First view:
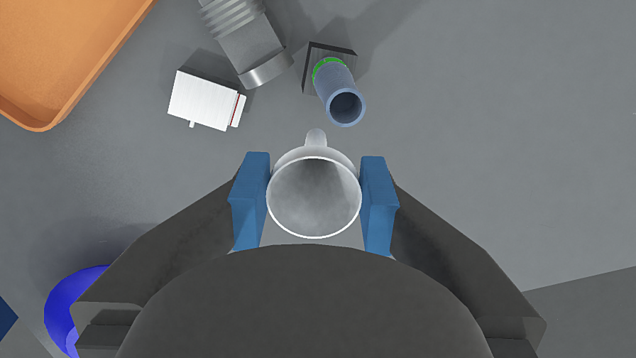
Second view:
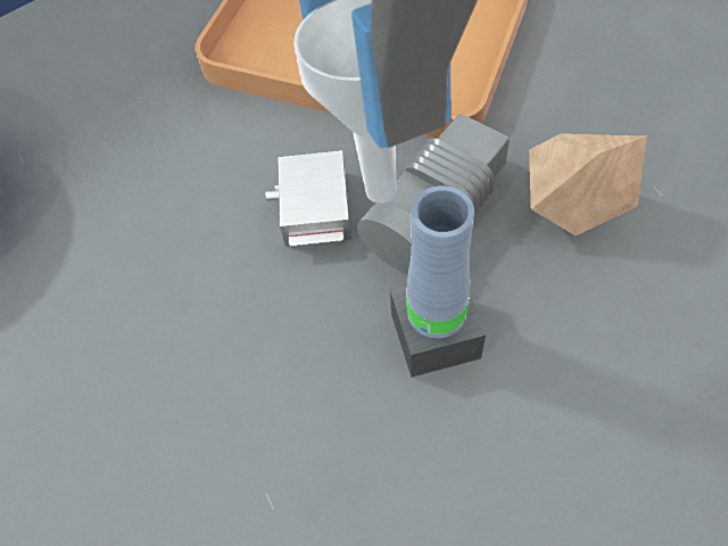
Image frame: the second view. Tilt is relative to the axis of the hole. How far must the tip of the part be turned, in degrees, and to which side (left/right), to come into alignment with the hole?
3 degrees, left

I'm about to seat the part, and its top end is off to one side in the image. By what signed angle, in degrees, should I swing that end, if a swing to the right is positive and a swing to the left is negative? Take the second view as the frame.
3°

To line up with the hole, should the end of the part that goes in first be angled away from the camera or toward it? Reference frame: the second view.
away

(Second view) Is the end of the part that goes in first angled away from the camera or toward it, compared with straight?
toward

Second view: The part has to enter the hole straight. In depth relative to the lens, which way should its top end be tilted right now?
Toward the lens

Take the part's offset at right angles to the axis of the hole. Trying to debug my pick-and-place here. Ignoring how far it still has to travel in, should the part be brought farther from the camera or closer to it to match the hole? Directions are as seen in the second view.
Closer

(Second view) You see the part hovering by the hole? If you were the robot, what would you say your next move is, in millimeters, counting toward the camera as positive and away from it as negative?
+6.6 mm

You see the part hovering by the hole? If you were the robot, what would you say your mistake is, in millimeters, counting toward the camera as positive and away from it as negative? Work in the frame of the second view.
-6.6 mm

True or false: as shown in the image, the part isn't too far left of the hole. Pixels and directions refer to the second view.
False

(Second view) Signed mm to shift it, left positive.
-19.9 mm
